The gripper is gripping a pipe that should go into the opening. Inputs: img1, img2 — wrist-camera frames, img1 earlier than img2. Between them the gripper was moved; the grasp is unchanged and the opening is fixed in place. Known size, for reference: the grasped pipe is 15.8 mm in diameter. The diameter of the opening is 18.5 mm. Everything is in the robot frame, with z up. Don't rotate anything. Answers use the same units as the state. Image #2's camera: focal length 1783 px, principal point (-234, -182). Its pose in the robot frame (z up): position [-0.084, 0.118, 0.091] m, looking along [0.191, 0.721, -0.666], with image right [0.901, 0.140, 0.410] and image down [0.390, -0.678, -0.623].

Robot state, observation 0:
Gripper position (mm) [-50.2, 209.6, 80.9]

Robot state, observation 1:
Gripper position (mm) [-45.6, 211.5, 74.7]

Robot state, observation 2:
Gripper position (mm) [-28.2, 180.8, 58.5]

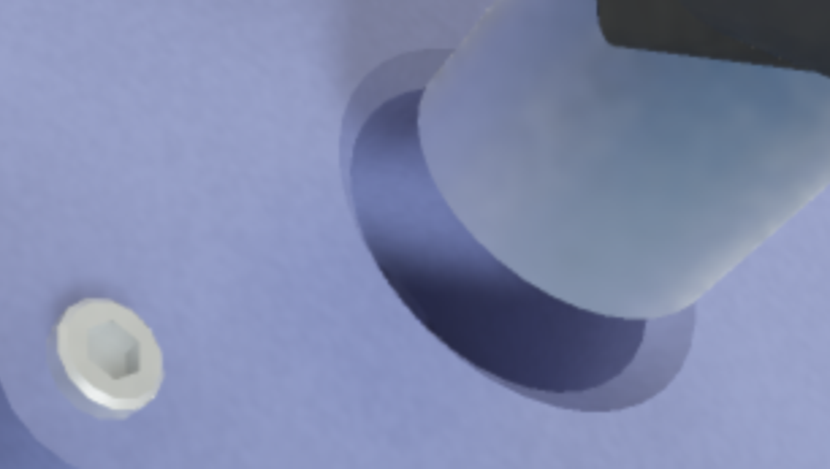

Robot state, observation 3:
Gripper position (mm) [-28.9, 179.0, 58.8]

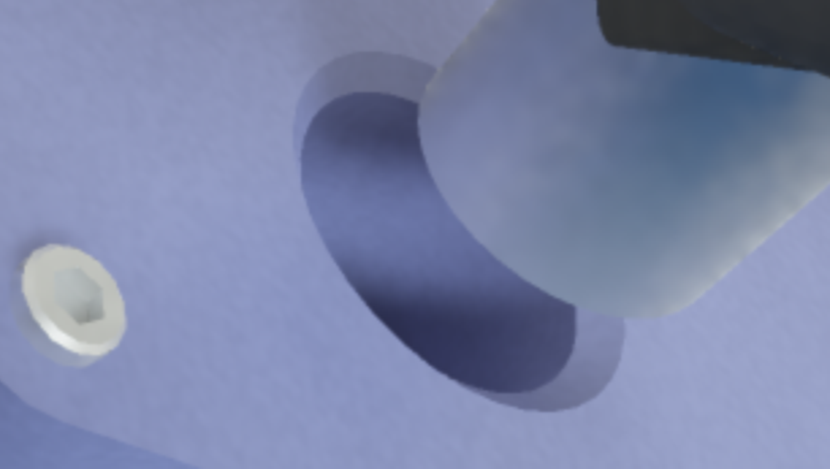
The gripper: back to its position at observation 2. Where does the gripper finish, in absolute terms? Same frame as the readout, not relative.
[-28.2, 180.8, 58.5]
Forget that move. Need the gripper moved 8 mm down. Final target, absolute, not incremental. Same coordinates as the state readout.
[-28.9, 179.0, 50.8]
